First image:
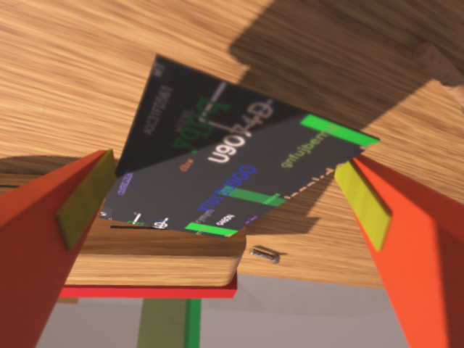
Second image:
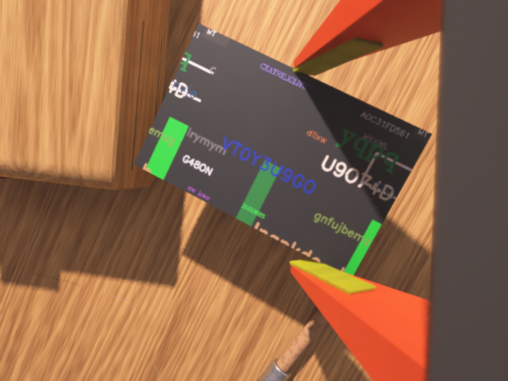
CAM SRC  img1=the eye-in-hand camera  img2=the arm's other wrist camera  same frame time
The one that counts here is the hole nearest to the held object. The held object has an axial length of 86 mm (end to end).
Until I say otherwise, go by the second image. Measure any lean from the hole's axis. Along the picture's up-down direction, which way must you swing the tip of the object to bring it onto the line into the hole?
Downward

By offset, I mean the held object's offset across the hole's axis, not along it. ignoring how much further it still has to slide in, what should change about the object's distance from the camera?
make it farther

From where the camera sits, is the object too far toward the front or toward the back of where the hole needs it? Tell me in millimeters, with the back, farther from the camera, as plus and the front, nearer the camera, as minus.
-4.8 mm

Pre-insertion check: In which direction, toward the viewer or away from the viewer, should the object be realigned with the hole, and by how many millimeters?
Away from the viewer, 4.8 mm

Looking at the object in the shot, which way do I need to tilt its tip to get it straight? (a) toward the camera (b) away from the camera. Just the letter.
a

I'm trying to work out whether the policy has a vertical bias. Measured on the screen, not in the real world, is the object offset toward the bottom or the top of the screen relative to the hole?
Top
